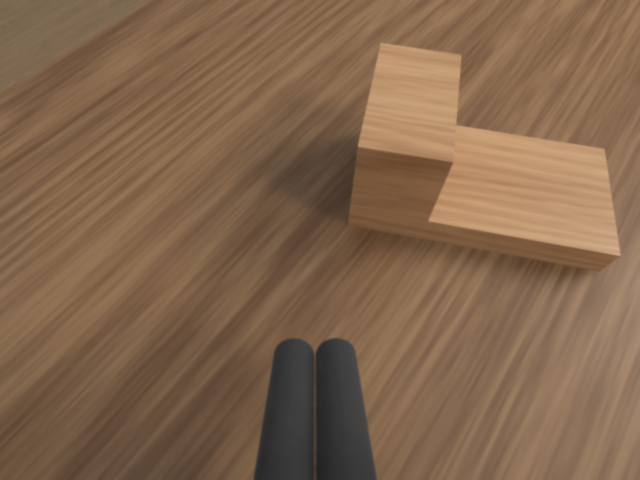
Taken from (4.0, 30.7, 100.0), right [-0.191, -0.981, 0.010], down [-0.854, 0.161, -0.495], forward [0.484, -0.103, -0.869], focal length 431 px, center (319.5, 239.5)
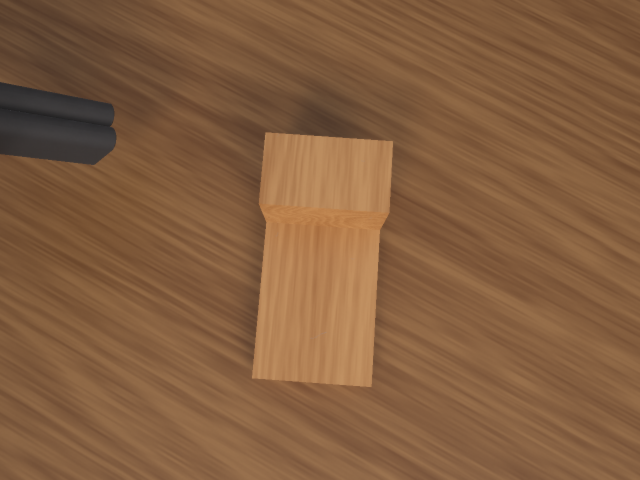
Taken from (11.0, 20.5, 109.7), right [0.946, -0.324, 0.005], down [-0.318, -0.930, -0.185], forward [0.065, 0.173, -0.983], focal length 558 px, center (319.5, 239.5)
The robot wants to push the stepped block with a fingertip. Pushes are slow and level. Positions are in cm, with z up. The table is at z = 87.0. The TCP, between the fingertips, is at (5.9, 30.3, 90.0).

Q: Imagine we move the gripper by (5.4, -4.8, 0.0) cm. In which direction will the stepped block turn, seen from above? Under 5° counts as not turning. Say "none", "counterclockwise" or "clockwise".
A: none
